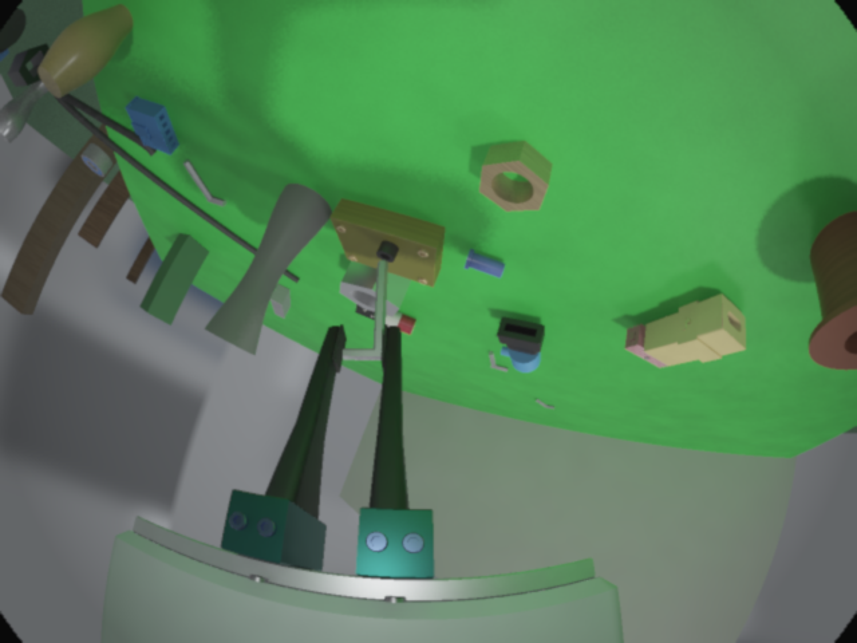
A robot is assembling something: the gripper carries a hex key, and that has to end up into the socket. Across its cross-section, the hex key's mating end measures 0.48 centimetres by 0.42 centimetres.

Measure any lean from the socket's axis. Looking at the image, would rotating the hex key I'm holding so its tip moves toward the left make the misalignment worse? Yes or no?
Yes
